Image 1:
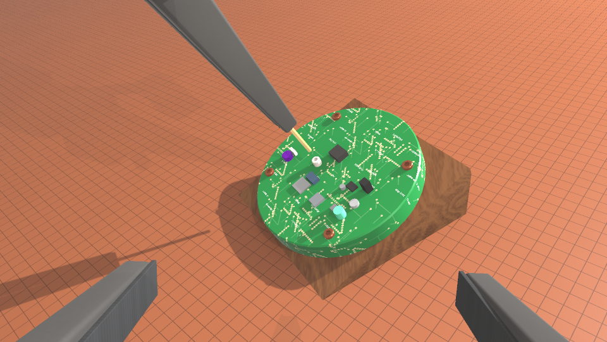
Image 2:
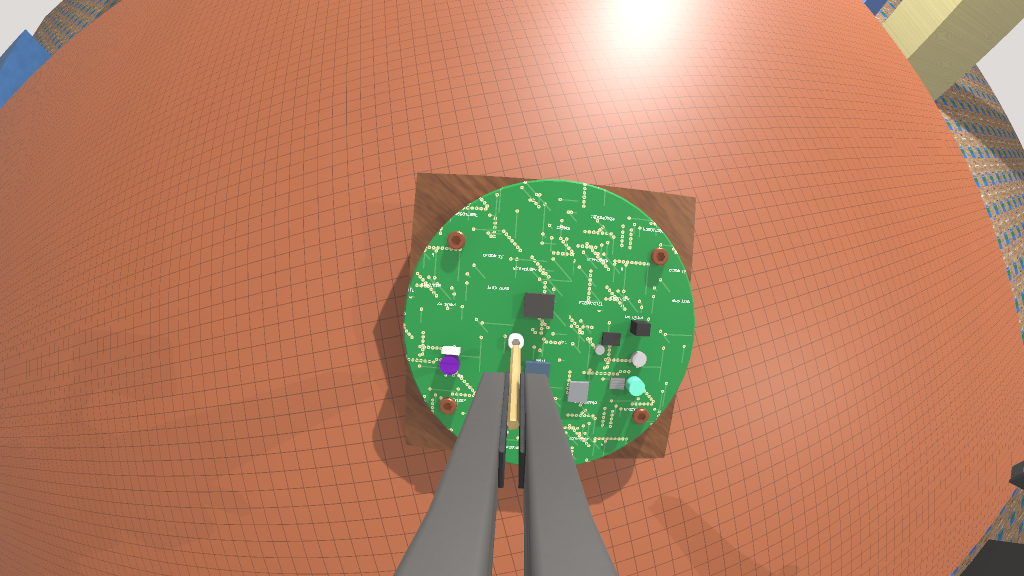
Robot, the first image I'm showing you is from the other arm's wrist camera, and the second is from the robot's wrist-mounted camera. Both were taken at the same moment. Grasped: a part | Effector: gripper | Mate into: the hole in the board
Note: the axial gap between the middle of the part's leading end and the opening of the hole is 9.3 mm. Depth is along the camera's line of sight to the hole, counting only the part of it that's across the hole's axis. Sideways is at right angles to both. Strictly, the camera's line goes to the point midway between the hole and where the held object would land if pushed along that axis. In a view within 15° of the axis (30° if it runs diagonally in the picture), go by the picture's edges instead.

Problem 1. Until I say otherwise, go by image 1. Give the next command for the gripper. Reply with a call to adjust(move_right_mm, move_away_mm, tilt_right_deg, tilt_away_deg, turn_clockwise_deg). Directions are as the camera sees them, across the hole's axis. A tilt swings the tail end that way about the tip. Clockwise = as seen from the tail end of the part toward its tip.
adjust(0.1, 0.0, 7, 1, 2)

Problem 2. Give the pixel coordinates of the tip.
(310, 150)

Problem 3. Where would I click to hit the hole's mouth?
(315, 159)

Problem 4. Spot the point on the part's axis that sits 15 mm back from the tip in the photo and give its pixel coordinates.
(298, 137)

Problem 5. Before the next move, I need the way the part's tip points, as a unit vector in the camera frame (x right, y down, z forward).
[0.48, 0.52, 0.70]

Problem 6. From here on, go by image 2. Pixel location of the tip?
(515, 348)

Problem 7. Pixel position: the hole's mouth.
(515, 342)

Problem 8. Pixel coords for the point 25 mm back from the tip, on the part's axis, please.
(514, 378)

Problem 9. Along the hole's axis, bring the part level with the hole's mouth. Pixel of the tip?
(515, 343)

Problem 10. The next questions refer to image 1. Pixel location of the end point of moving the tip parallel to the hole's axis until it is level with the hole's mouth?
(315, 159)
